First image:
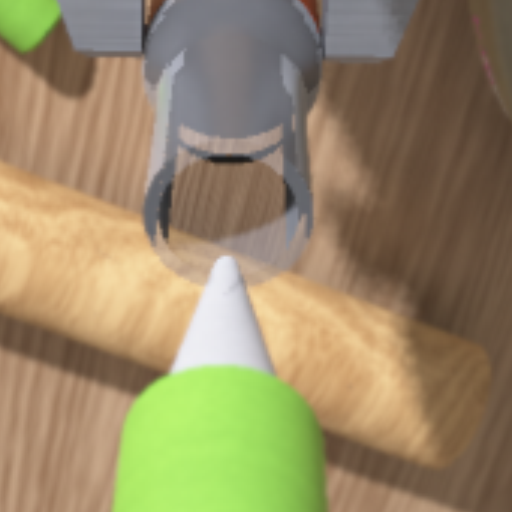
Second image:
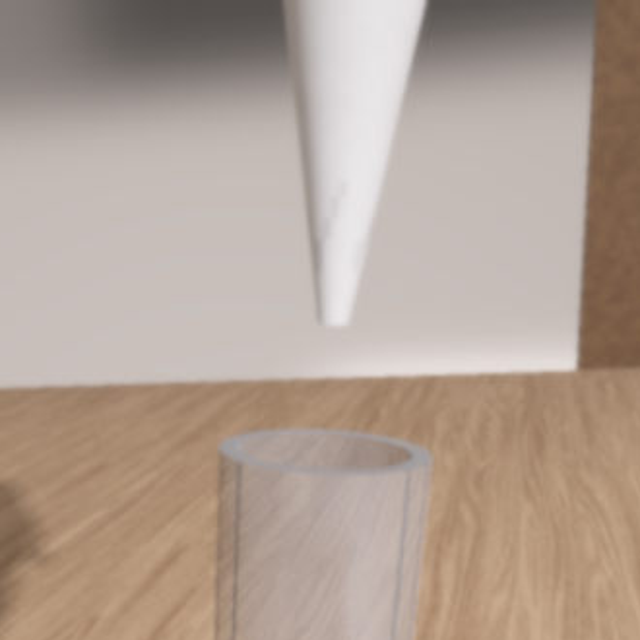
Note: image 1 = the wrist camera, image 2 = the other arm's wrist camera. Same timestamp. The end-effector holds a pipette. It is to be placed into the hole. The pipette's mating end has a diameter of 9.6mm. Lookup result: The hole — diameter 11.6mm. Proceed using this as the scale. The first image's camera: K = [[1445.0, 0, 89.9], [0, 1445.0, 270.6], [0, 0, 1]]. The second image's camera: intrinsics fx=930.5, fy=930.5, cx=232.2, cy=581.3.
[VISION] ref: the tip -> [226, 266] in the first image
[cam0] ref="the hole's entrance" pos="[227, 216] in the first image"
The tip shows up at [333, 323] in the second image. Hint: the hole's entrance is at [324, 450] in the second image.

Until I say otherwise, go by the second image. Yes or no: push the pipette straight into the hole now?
Yes. It's lined up and straight, so push it straight in.
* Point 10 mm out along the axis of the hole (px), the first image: [226, 278]
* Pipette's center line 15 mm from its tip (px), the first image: [223, 375]
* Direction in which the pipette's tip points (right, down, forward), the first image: [0.09, -0.51, 0.86]
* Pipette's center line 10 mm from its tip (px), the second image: [344, 152]
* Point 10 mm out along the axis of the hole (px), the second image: [334, 294]
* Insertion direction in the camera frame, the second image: [-0.03, 0.94, 0.34]
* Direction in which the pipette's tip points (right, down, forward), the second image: [-0.03, 0.94, 0.34]
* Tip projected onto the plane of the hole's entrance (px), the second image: [324, 450]
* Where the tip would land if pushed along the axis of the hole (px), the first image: [227, 216]

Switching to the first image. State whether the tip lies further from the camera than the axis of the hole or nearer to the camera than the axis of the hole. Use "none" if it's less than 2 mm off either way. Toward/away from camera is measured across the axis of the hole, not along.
none
